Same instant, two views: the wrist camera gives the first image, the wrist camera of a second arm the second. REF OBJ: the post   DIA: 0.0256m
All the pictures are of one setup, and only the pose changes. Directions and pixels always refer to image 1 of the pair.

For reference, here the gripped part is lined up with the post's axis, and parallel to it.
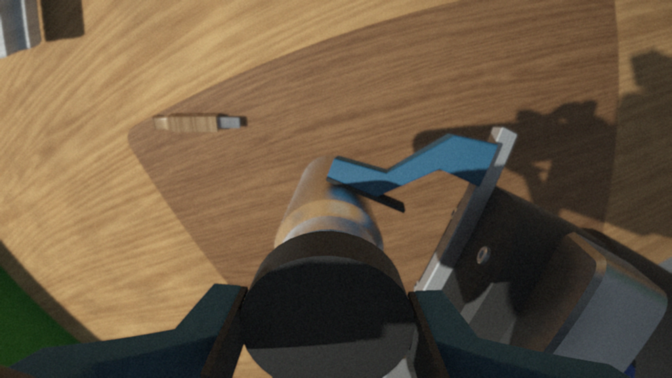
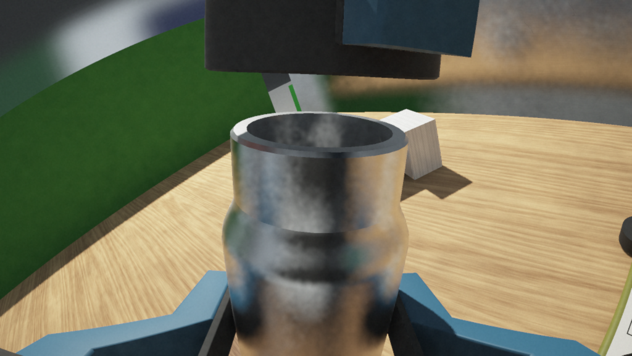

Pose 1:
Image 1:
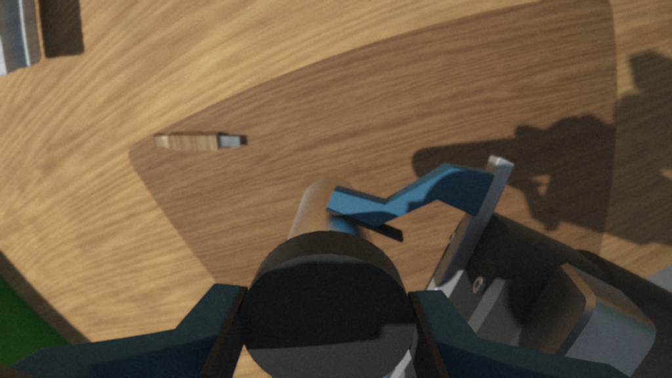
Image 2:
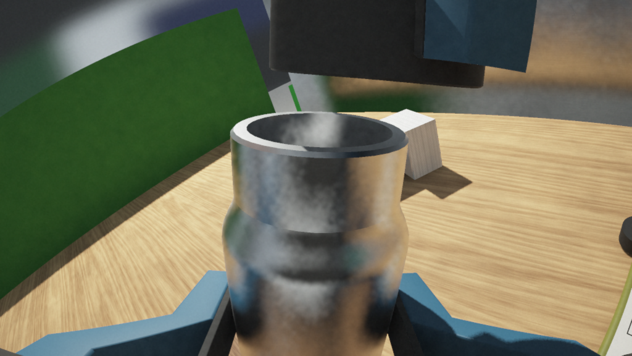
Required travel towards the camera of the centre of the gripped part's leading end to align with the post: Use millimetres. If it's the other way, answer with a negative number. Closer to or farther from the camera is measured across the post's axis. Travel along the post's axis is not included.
-8.8
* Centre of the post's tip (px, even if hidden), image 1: (328, 315)
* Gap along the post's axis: 8.0 mm

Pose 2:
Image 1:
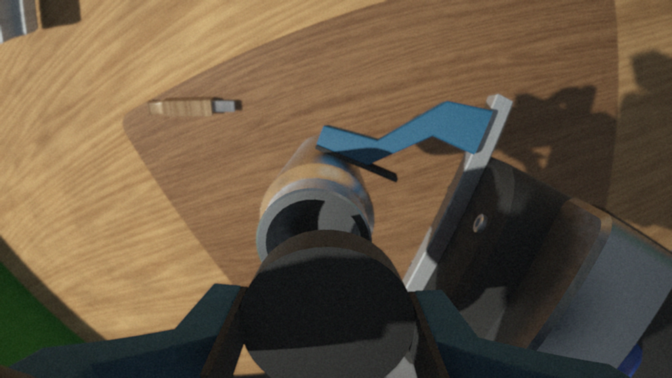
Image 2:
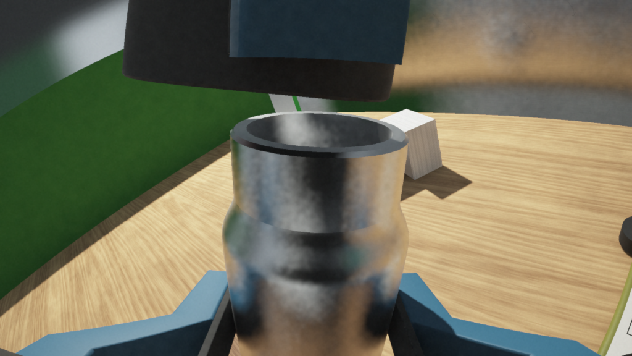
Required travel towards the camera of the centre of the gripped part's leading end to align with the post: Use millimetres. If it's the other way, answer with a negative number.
9.5
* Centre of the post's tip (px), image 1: (313, 245)
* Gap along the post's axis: 7.2 mm
